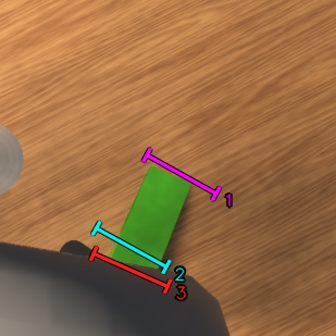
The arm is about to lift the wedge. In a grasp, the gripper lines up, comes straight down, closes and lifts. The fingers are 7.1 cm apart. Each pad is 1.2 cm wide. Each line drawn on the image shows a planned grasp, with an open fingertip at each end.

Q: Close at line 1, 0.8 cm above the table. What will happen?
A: The fingers miss it, and close on air.
